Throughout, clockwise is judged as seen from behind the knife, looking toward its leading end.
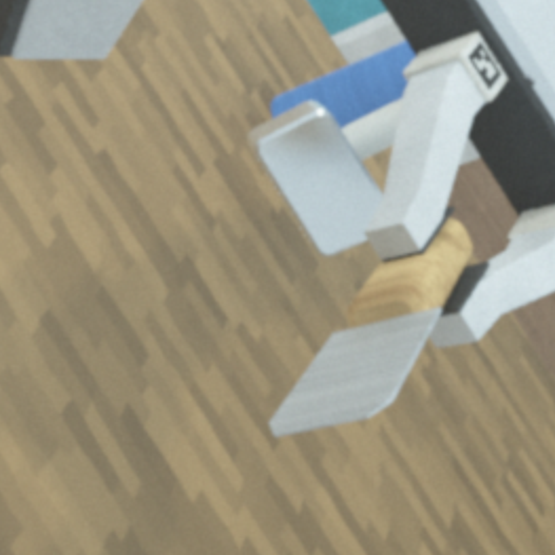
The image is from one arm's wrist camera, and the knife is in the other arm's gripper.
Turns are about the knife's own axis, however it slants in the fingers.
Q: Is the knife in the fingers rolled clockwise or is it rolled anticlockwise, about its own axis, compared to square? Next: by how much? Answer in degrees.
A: 3.0 deg anticlockwise
